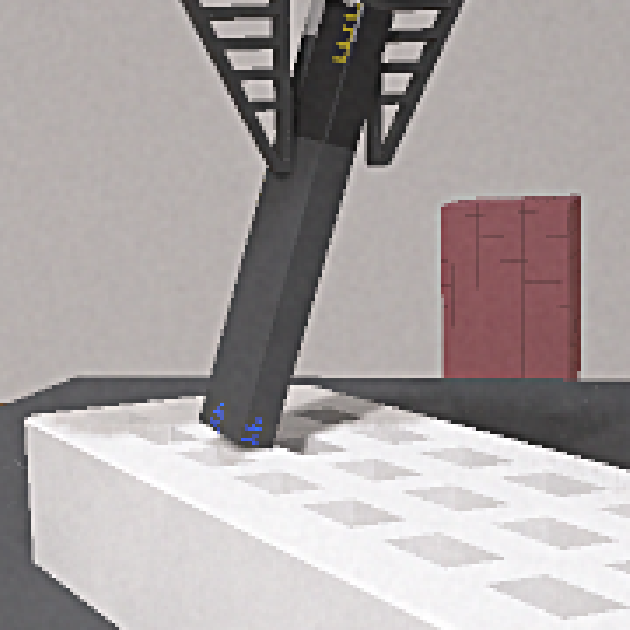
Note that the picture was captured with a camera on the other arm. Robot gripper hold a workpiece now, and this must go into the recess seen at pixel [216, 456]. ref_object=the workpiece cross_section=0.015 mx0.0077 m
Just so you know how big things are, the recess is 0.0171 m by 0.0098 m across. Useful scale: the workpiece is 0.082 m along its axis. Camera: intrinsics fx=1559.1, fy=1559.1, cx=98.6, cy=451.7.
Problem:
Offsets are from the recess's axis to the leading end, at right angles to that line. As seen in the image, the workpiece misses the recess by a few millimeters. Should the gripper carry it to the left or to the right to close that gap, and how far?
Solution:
To the left, 4 mm
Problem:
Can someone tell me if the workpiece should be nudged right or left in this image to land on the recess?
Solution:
It should be nudged left.
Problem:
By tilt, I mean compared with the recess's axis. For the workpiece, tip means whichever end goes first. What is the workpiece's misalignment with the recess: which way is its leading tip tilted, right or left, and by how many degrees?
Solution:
Left, 17 degrees
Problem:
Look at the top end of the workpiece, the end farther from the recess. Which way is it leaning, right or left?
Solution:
Right
